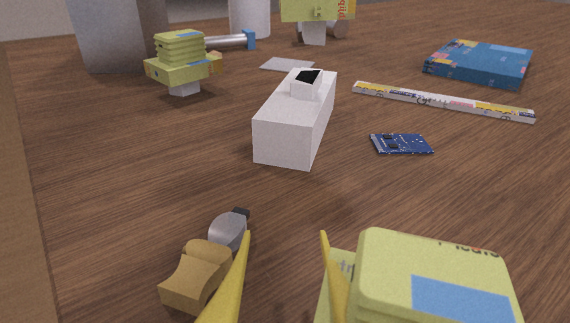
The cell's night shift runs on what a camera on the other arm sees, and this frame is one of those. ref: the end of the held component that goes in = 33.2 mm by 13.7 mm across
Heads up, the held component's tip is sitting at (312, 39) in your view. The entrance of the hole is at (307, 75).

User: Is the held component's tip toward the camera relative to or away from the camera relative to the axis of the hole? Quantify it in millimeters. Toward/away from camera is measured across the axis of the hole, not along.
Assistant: Unclear from this view: somewhere between 3.0 mm toward and 7.0 mm away. I'd look again from closer, or from another side.
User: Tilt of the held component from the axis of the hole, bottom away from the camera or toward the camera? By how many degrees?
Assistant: Away, 2°
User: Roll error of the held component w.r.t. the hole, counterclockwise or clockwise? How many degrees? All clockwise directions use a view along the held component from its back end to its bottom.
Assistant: Counterclockwise, 18°
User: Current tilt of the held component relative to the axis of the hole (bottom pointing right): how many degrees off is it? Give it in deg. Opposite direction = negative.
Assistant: 3
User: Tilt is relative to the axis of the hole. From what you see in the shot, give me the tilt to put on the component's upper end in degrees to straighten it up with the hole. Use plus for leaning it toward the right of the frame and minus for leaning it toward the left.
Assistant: 3°
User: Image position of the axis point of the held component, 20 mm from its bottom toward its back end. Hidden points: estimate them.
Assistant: (312, 9)
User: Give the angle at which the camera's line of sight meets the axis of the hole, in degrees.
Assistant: 71°
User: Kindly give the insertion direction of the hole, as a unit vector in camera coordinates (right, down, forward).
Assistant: [-0.02, 0.84, 0.55]
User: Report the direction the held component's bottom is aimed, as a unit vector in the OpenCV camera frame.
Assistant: [0.03, 0.82, 0.57]
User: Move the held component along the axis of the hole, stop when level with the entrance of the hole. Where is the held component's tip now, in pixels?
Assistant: (310, 75)
